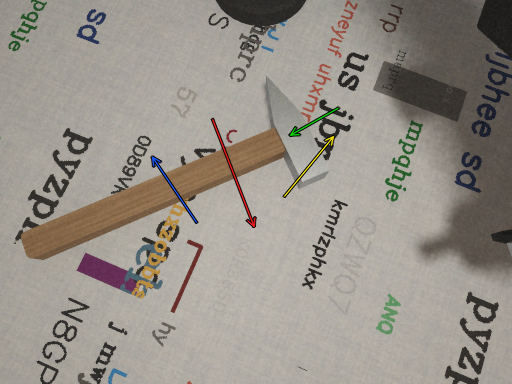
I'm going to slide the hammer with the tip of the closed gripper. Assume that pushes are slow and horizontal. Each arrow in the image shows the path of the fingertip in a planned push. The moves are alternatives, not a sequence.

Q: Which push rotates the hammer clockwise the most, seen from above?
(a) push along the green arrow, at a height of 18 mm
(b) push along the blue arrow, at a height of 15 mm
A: (b)

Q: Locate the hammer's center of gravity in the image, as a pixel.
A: [276, 146]
